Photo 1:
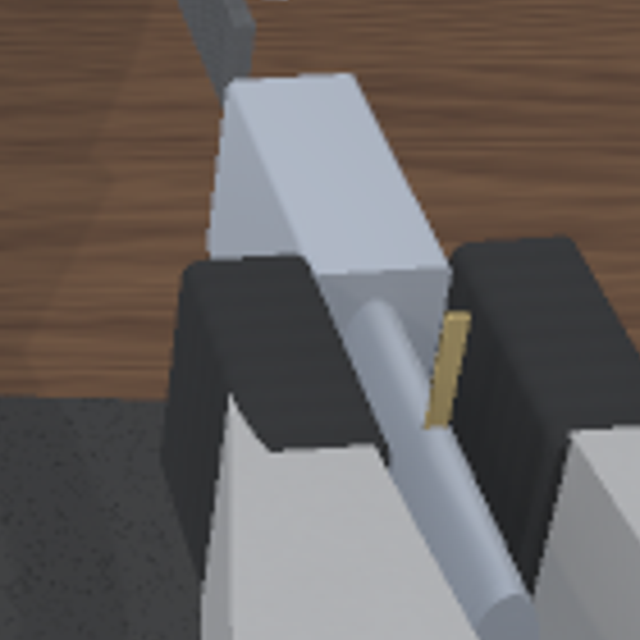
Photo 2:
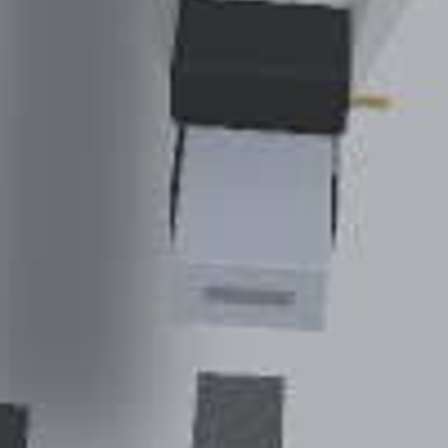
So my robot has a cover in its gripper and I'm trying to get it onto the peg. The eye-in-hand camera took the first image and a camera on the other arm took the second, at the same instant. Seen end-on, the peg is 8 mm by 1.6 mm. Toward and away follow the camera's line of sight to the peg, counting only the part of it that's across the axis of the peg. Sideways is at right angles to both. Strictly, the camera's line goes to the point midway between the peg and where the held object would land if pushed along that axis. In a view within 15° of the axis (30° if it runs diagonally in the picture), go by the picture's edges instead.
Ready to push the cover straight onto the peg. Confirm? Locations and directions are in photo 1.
Yes. It's lined up and straight, so push it straight on.
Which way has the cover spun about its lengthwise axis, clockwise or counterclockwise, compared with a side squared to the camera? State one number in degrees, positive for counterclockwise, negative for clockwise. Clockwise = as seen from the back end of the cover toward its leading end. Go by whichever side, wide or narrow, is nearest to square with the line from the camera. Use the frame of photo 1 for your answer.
-24
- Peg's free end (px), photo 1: (239, 69)
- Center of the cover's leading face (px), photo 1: (278, 161)
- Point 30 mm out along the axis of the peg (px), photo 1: (359, 342)
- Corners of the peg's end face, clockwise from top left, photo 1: (234, 26), (256, 25), (244, 111), (224, 112)
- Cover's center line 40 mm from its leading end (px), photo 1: (468, 592)
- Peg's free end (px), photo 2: (241, 380)
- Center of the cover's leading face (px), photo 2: (248, 296)
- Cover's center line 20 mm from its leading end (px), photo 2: (258, 163)
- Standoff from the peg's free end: 11.3 mm
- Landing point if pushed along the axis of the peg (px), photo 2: (242, 382)
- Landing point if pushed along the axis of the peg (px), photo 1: (237, 68)
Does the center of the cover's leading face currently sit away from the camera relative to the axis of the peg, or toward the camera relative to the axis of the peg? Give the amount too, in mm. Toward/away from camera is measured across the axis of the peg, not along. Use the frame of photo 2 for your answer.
Away, 0.2 mm
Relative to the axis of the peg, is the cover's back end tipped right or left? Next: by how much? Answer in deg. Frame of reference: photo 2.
0 degrees
